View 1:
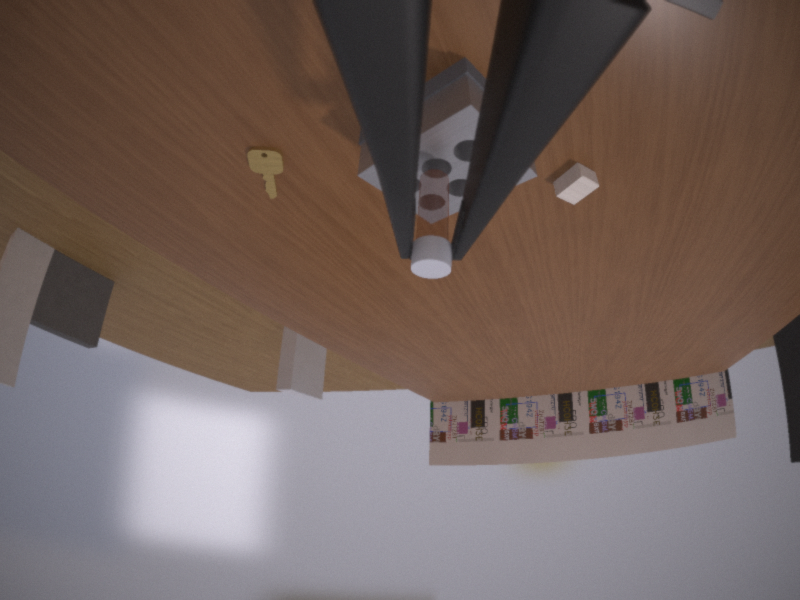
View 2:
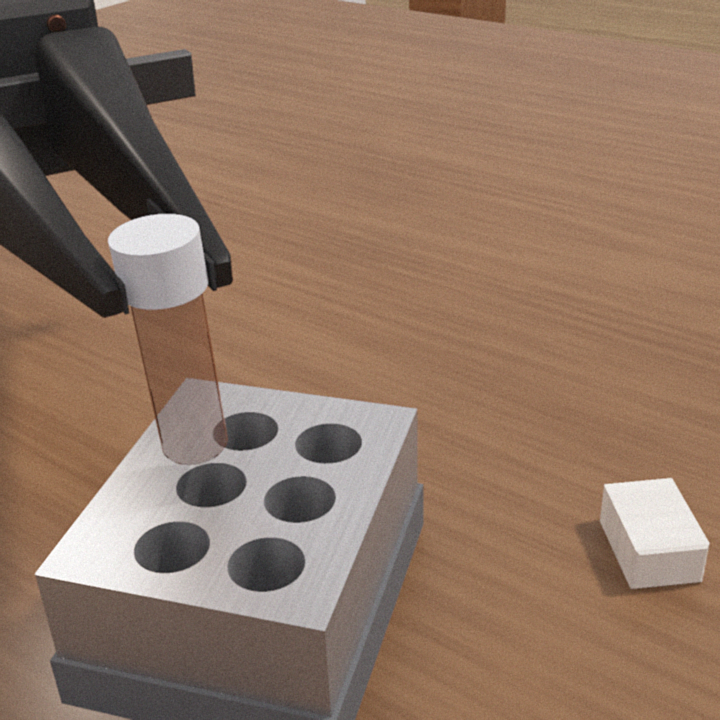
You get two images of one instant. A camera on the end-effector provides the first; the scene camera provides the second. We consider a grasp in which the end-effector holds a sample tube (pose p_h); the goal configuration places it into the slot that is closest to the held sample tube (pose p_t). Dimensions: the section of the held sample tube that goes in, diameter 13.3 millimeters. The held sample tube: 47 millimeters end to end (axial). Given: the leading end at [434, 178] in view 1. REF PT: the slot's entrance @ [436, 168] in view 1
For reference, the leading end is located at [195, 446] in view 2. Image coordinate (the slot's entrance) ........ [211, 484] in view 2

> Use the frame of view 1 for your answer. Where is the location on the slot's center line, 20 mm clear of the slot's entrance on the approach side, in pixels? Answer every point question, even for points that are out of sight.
[437, 201]
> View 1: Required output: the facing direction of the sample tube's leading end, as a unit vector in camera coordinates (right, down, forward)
[0.07, -0.91, 0.40]
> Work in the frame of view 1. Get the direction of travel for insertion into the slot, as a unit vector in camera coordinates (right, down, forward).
[0.04, -0.92, 0.40]
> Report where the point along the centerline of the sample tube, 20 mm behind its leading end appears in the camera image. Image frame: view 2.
[179, 363]
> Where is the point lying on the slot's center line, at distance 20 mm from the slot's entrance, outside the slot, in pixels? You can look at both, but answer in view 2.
[200, 403]
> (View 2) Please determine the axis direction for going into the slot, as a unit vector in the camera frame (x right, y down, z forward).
[0.04, 0.85, 0.53]
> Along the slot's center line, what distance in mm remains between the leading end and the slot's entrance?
8.4 mm
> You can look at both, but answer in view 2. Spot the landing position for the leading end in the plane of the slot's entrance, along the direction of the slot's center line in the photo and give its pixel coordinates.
[200, 479]
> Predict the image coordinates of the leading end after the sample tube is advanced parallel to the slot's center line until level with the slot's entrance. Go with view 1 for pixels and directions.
[434, 164]
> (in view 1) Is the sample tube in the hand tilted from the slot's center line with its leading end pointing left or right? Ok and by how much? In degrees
Right, 2°
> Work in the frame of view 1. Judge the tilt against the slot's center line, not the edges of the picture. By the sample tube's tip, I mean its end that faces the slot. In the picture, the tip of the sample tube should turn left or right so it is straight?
left
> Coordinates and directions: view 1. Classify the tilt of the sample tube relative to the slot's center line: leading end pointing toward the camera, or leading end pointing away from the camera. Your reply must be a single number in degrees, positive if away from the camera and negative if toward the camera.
0
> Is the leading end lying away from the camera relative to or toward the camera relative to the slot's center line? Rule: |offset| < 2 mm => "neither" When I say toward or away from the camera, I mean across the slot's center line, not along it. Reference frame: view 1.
Toward
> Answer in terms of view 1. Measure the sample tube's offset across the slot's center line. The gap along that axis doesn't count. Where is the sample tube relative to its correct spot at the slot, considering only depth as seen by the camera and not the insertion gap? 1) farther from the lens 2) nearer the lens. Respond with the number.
2
